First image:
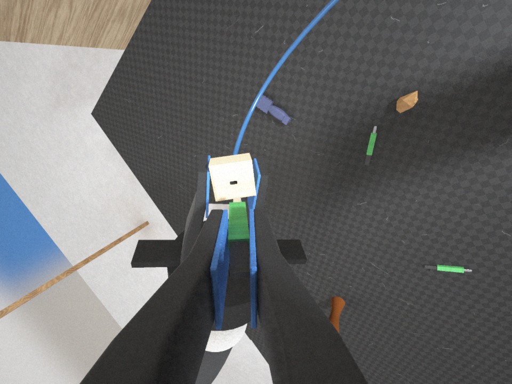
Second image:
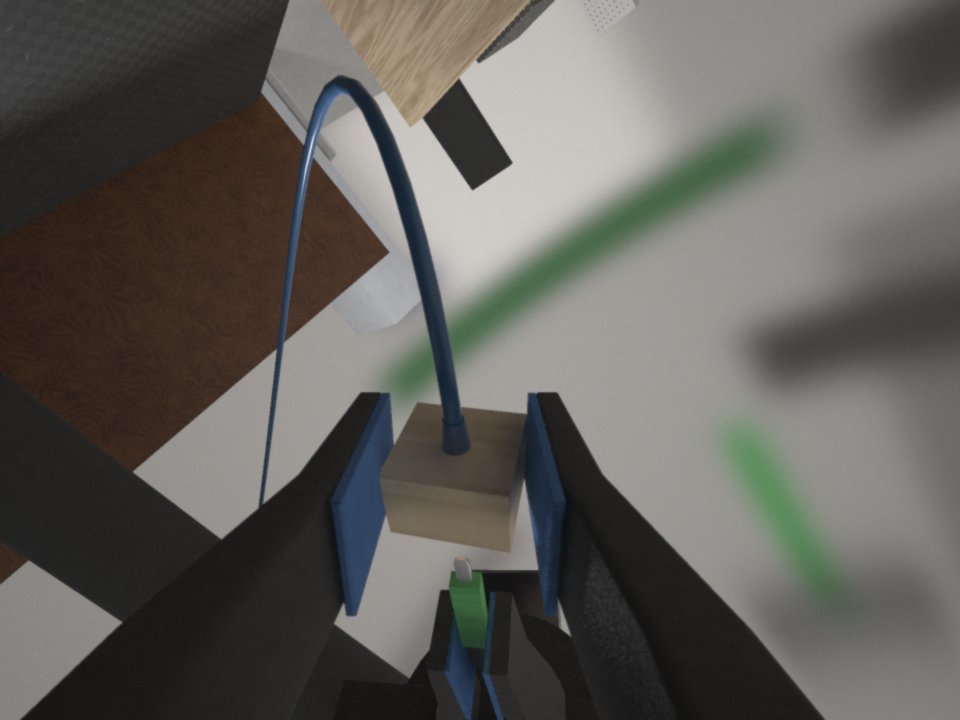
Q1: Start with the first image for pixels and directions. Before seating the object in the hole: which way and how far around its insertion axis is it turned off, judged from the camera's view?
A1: clockwise 6°
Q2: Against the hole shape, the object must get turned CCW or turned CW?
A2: CCW
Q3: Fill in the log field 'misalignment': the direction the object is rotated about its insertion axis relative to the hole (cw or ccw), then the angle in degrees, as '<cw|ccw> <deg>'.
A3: cw 6
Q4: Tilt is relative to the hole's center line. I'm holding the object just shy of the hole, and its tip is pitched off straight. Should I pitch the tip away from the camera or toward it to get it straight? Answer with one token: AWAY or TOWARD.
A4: TOWARD
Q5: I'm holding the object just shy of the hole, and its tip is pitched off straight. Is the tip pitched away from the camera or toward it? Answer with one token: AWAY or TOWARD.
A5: AWAY
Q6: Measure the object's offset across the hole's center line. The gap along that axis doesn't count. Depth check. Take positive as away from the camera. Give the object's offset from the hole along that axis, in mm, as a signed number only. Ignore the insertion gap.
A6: +2.1
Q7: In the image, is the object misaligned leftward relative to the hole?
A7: No
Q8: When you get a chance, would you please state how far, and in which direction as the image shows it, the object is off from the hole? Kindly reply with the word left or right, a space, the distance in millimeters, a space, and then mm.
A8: right 1.1 mm
